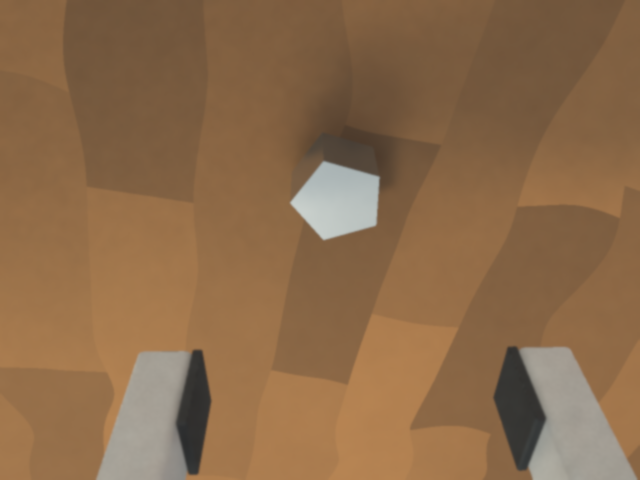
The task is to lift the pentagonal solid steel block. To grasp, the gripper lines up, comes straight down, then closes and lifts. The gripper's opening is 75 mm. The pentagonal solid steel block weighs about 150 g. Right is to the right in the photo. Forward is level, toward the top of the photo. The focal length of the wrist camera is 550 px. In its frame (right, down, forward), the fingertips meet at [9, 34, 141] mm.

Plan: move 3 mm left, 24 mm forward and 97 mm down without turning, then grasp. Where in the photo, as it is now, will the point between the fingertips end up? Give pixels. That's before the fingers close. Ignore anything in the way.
[331, 128]

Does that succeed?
No.
